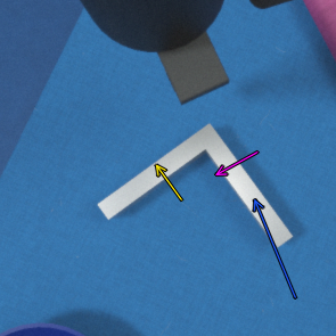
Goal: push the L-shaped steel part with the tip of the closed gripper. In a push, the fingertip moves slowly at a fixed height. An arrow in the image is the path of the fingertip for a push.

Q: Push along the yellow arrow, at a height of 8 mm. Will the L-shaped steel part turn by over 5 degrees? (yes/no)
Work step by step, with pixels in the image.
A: The push goes from [181, 199] to [156, 165].
In the image, it goes mostly up.
The center of mass is at [201, 181].
The push's line passes left of the center of mass.
Pushing up, left of the center of mass, turns it clockwise.
Answer: yes
